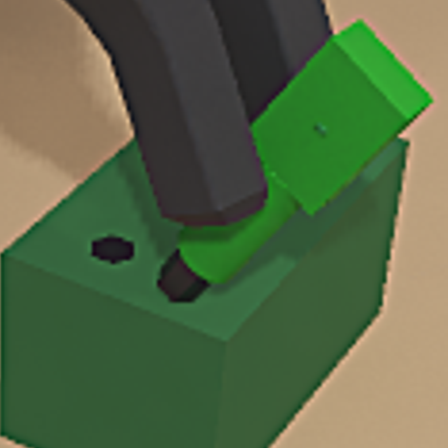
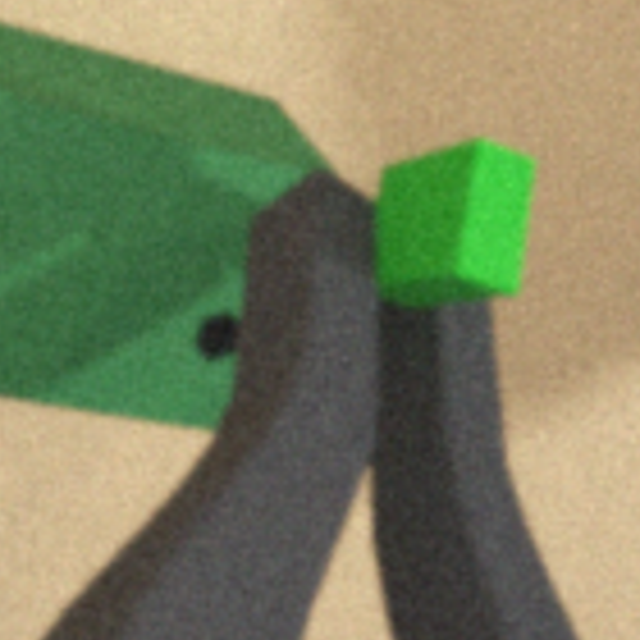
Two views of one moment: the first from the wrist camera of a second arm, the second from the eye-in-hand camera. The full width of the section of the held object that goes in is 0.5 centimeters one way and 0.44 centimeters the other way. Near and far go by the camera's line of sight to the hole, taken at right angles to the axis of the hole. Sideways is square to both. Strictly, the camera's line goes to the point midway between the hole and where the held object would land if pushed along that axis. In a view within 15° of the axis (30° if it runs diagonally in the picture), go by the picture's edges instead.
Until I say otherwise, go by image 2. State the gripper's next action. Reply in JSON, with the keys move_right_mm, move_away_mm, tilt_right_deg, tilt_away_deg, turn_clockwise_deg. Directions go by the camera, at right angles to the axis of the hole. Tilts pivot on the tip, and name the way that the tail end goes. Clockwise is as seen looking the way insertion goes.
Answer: {"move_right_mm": -9.6, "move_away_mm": 3.8, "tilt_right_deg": -21, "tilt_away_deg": 22, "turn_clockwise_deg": -5}
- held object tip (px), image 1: [175, 286]
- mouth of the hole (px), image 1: [113, 249]
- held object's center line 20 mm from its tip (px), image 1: [280, 176]
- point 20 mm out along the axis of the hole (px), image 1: [122, 87]
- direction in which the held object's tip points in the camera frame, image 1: [-0.52, 0.50, 0.69]
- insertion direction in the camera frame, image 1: [-0.08, 0.78, 0.62]
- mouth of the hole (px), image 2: [218, 336]
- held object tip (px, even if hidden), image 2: [290, 257]
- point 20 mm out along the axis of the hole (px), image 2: [276, 463]
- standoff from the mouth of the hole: 1 mm
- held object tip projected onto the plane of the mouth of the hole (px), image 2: [286, 250]
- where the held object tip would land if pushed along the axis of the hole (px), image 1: [174, 296]
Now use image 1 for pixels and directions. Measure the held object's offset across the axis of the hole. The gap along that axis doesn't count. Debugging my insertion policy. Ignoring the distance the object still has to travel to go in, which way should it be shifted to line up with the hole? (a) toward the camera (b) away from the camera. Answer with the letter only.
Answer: b
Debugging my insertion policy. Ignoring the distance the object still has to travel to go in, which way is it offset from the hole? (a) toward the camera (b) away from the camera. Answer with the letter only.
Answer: a
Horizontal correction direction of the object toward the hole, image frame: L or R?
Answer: L
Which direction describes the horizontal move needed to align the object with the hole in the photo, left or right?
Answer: Left
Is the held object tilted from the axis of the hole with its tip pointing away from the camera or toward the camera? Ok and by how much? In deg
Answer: away, 14°
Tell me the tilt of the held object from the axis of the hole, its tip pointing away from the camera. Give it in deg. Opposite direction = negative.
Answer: 14
